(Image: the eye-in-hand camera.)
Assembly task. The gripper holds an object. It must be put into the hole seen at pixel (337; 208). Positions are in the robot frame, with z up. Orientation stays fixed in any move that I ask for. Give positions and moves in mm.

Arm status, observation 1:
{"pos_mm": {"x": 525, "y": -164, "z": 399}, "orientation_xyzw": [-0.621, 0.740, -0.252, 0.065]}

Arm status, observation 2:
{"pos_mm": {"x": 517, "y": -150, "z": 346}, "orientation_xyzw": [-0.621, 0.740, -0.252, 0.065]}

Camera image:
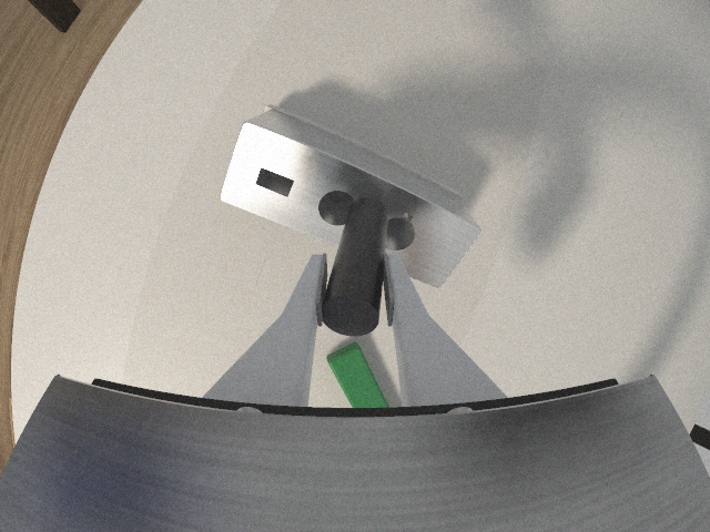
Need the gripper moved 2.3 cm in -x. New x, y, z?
{"x": 494, "y": -150, "z": 346}
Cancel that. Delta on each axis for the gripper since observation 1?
{"x": -8, "y": 14, "z": -53}
